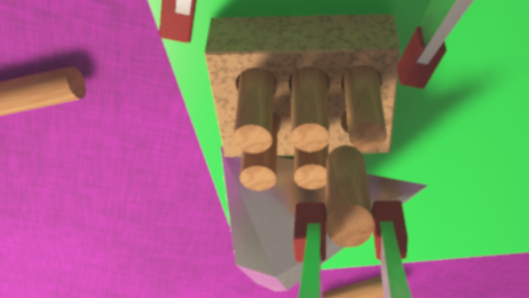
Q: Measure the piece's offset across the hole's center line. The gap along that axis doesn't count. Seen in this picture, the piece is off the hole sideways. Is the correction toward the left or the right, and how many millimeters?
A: Toward the right, 7.2 mm

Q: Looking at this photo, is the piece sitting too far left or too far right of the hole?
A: It's sitting too far left.

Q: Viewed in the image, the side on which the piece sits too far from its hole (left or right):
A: Left

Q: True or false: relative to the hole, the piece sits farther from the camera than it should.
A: False

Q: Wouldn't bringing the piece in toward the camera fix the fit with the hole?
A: No

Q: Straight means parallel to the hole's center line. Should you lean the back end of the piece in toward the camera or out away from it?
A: away
